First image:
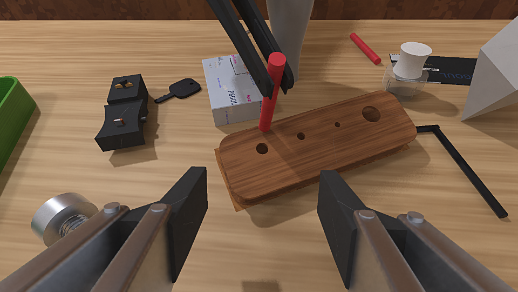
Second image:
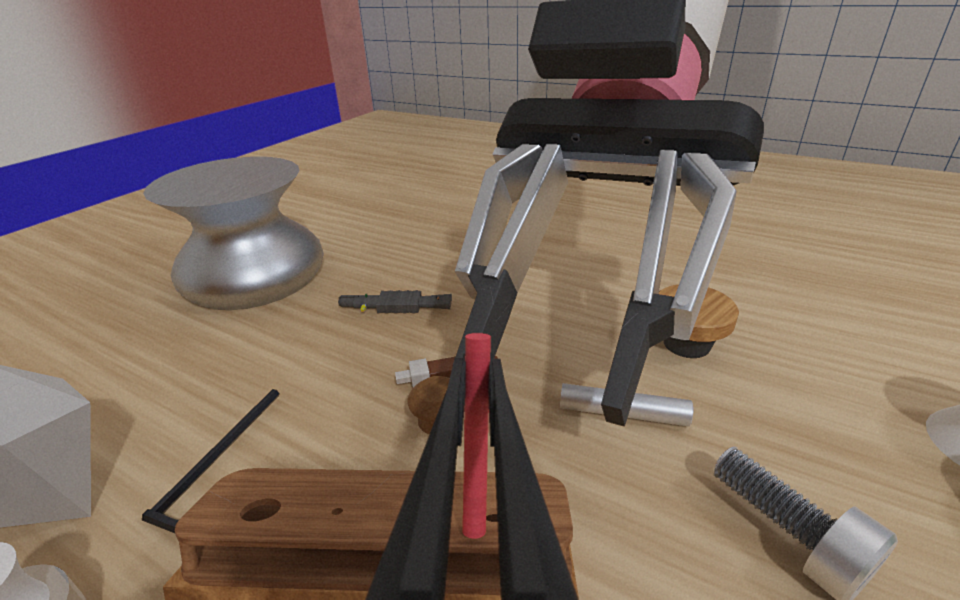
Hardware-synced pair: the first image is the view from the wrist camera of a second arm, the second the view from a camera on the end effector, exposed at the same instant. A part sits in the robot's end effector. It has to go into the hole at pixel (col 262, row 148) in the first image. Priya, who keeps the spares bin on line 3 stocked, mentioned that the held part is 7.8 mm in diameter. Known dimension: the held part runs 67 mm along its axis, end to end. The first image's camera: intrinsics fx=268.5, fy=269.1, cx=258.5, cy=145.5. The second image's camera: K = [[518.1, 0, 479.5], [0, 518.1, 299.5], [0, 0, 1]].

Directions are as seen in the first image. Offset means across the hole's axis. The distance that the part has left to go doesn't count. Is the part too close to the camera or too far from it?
Too far

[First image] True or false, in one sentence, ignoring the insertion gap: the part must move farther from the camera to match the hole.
False, it must not move farther from the camera.

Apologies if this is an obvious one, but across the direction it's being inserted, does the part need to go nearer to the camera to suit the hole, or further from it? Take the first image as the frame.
nearer

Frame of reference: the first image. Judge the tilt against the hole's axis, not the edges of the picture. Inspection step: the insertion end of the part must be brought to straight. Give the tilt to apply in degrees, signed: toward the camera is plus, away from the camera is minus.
2°

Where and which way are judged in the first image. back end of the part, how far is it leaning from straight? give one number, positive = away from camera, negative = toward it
-2°
